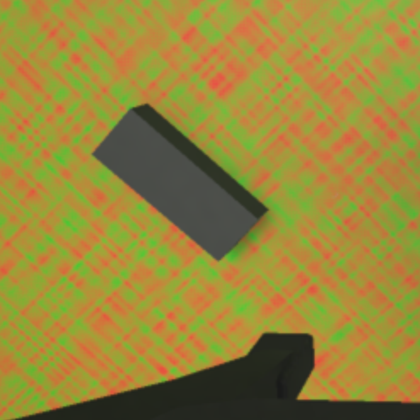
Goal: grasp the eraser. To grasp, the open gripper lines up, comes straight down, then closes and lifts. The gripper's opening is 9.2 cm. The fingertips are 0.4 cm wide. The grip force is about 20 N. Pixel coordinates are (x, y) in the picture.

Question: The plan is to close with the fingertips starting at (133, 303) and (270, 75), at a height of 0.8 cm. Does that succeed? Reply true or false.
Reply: true
